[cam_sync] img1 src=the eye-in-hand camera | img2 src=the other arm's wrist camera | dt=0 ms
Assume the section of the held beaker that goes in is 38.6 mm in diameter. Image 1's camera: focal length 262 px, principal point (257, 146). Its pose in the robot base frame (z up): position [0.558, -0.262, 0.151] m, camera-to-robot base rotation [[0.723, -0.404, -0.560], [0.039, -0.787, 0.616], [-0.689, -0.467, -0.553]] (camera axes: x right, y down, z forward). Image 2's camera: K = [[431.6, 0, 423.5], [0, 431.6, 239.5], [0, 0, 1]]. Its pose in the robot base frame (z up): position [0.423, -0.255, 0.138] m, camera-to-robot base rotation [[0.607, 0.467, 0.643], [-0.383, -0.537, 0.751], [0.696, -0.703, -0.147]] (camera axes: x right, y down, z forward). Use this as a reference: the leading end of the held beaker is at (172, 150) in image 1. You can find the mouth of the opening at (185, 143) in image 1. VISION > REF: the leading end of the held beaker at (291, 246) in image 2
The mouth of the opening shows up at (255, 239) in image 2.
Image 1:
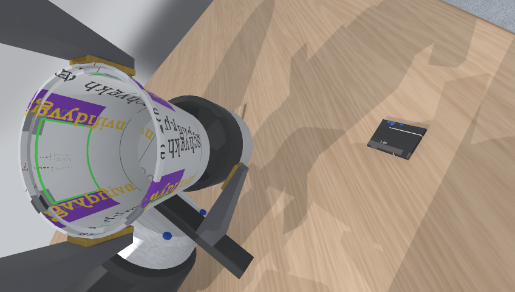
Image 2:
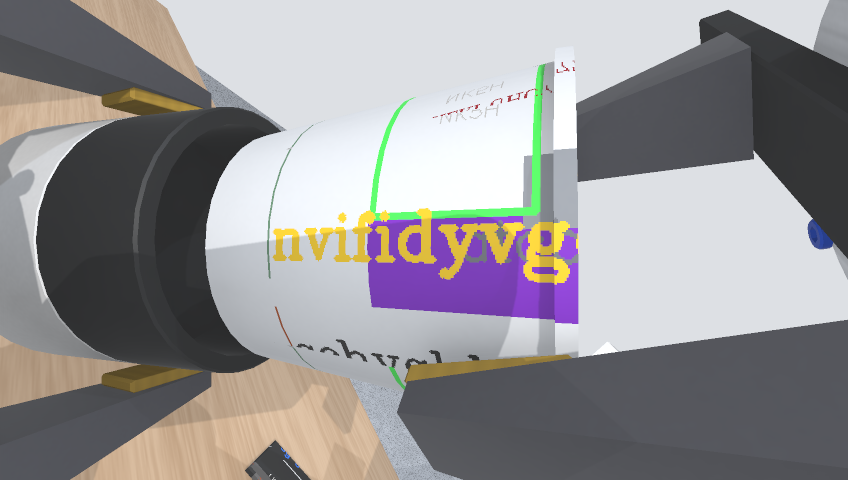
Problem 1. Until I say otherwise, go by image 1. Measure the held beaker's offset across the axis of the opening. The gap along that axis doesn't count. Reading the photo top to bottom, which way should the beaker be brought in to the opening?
Toward the top
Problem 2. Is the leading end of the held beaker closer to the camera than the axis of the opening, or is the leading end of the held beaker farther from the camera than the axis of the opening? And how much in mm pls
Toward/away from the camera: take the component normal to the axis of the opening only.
farther, 1.0 mm
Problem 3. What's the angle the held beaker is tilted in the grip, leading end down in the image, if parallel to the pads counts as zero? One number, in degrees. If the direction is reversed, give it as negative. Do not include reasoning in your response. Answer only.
0
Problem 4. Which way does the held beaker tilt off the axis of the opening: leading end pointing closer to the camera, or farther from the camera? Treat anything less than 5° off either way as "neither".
neither
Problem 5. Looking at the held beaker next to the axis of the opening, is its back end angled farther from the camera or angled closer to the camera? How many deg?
farther, 1°
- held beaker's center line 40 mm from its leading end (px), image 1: (103, 150)
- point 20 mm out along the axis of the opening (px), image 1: (162, 141)
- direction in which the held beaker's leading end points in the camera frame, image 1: [0.25, 0.02, 0.97]
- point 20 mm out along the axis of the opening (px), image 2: (348, 239)
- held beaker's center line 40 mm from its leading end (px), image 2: (520, 245)
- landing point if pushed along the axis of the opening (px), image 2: (241, 245)
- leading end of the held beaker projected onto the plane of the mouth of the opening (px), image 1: (183, 150)
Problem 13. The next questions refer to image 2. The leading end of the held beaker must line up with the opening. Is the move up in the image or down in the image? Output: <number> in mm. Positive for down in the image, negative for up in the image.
-1.1
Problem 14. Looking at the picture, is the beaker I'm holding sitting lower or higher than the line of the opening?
lower
